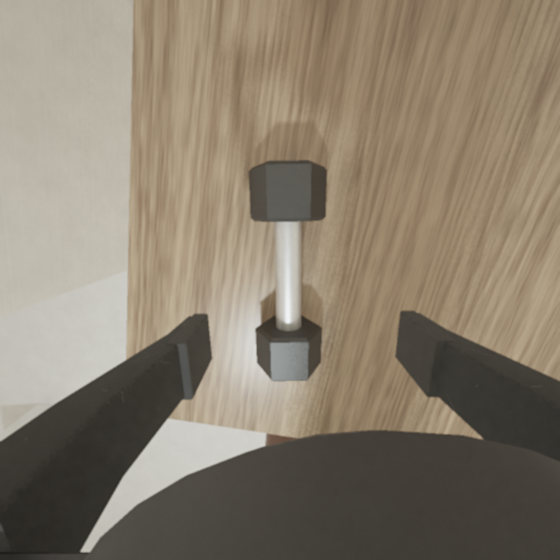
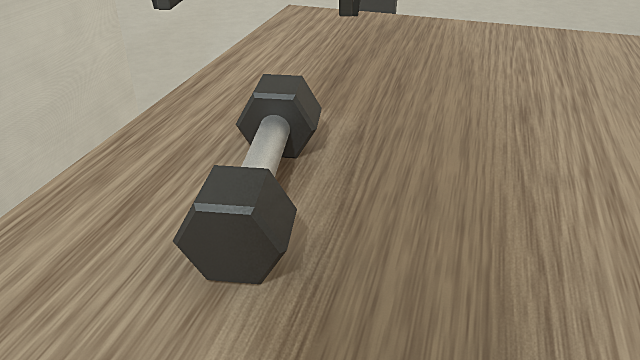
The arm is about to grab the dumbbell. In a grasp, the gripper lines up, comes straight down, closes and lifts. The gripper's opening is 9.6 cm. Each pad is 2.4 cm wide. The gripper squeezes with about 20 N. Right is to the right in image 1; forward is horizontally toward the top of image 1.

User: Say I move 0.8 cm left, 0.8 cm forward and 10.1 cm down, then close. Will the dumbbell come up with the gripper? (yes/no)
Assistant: no

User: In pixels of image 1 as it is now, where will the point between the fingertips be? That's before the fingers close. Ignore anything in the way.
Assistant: (285, 274)

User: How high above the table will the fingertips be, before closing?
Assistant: 3.7 cm

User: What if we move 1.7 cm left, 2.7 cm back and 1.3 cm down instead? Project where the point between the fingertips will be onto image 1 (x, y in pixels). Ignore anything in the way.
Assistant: (272, 366)

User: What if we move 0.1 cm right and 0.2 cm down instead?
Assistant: (305, 334)

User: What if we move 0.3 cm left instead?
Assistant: (298, 335)

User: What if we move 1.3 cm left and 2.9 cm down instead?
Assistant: (278, 313)
